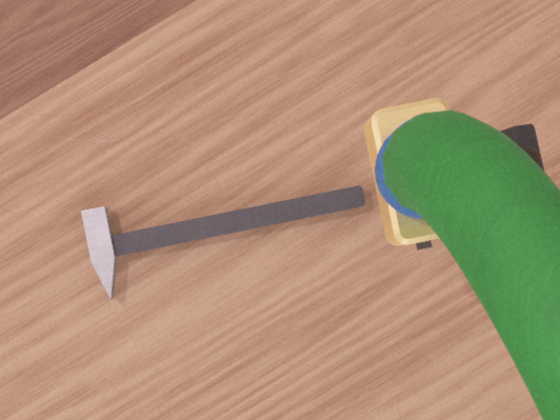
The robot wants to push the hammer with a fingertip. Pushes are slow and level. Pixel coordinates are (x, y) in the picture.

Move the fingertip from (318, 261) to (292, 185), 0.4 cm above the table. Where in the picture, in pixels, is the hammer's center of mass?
(122, 241)

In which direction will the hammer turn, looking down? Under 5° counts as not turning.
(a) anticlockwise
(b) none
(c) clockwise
a
